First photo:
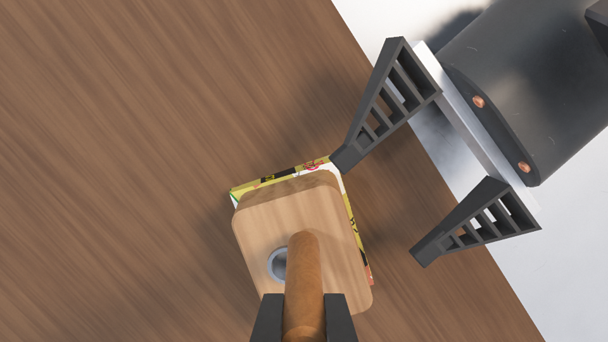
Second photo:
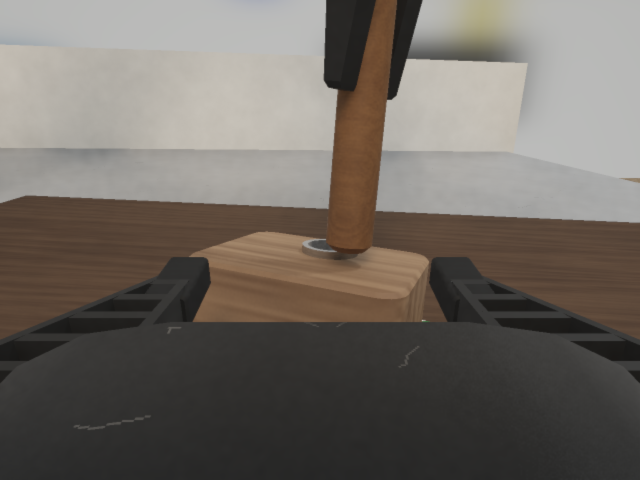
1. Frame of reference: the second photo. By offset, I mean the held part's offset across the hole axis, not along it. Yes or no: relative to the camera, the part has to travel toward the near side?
No
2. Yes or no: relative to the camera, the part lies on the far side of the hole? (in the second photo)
No
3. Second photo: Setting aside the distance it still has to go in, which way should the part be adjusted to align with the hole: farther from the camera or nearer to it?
Farther
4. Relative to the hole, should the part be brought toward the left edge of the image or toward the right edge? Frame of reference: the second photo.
It should be brought toward the left edge.
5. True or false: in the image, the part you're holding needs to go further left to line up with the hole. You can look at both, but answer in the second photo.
True
